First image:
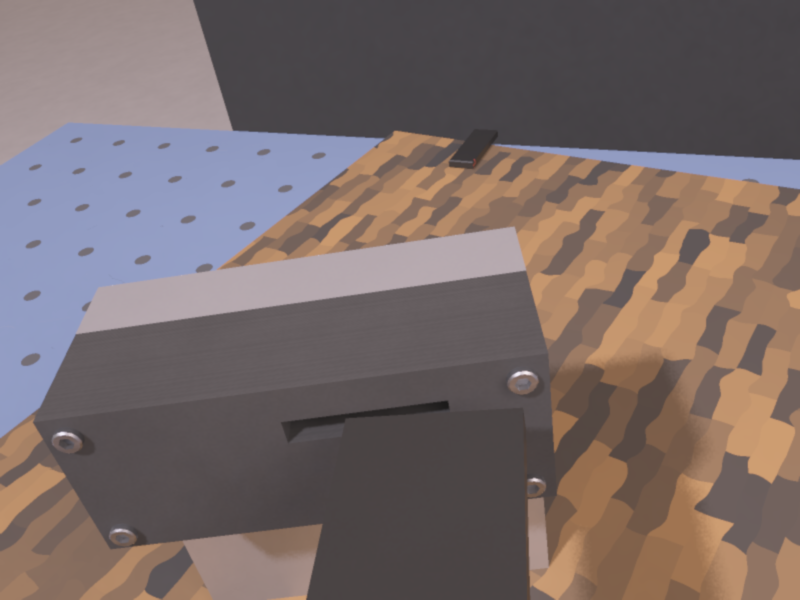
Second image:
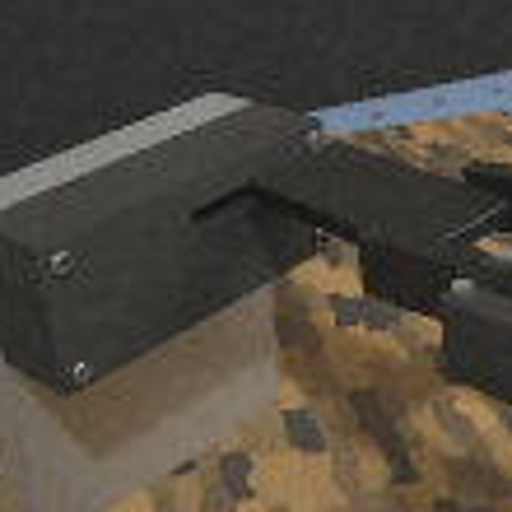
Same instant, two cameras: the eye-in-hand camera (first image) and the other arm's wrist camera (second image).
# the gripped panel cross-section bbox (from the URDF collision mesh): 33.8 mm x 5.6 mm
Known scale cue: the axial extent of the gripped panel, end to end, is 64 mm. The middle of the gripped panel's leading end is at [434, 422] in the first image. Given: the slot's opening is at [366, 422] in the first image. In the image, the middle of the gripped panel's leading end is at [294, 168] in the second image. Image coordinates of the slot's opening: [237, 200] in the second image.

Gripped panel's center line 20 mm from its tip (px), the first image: [426, 508]
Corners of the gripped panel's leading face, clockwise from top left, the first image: [345, 417], [522, 406], [525, 427], [352, 437]
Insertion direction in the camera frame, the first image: [-0.02, -0.59, 0.80]
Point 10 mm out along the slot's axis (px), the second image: [263, 208]
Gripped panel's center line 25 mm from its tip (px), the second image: [356, 192]
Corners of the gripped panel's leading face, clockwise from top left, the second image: [246, 179], [338, 139], [339, 157], [248, 198]
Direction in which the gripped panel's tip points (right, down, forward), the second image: [-0.64, -0.23, 0.73]
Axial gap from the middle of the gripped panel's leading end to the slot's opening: 9 mm
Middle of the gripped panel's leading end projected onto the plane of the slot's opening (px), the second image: [270, 161]
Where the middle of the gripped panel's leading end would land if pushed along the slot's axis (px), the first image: [432, 390]

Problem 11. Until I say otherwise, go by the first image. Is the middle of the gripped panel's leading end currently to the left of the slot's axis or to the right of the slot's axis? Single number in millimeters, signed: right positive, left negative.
13

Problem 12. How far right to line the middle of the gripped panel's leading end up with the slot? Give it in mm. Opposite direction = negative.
-13

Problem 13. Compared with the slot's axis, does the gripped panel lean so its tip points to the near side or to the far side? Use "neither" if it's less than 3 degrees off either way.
neither

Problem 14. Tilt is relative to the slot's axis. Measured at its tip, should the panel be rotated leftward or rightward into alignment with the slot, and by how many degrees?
Leftward, 7.4°

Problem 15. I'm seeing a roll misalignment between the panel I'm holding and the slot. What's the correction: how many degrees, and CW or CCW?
2.1° CW

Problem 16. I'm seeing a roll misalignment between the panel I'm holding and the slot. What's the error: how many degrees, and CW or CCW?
2.1° CCW

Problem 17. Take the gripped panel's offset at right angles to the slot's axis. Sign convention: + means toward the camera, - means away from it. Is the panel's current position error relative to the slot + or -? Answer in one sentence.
The error is +.

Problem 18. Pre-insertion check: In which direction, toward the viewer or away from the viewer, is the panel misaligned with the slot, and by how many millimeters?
Toward the viewer, 8 mm
